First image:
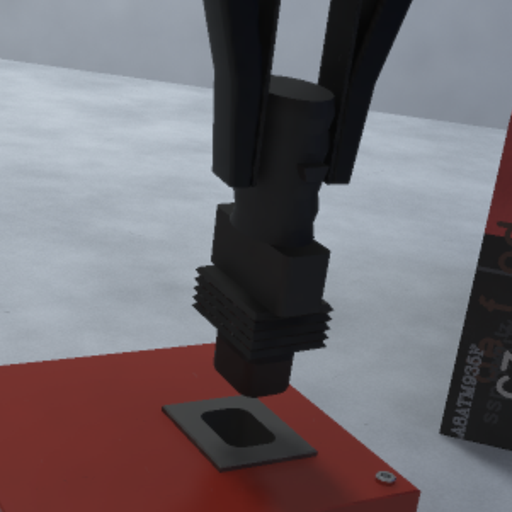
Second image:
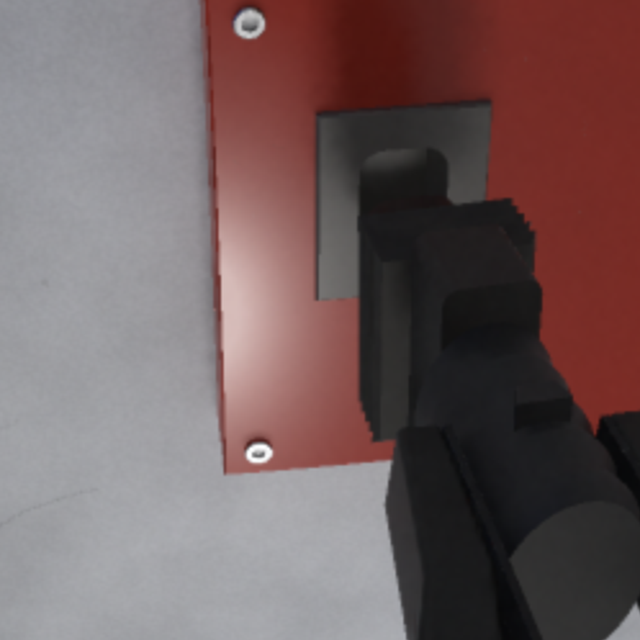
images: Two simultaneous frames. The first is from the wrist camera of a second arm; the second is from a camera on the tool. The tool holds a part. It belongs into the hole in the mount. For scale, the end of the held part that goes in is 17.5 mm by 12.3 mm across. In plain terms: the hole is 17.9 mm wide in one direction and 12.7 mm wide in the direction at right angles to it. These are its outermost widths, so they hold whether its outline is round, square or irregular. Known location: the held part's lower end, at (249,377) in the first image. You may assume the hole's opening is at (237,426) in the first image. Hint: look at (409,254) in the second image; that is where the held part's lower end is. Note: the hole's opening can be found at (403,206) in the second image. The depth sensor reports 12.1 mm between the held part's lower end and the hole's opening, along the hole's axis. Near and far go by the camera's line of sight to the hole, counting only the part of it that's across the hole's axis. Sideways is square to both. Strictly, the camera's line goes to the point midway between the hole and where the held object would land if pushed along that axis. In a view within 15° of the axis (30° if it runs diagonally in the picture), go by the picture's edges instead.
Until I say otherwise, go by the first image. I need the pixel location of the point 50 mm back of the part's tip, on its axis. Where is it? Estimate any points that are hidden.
(281,158)
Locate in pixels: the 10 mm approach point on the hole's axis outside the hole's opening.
(242,387)
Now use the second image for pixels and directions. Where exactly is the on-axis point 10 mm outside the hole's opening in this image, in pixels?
(418,243)
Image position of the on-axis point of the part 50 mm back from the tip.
(526,492)
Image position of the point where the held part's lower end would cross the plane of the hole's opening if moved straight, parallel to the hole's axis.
(391,209)
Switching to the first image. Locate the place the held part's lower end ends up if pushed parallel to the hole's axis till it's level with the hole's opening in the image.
(243,425)
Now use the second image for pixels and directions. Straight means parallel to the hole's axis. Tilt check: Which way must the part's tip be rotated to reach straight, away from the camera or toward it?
The tip must be rotated 3° toward the camera.
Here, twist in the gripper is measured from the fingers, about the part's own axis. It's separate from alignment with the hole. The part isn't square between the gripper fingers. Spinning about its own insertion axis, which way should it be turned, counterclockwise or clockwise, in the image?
clockwise
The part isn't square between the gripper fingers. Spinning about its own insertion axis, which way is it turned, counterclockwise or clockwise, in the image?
counterclockwise
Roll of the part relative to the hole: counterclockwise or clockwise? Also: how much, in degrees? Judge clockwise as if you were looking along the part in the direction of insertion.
counterclockwise, 1°
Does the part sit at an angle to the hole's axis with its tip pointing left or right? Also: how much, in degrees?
left, 3°
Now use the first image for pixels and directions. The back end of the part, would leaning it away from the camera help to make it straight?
Yes
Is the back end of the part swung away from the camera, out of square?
No
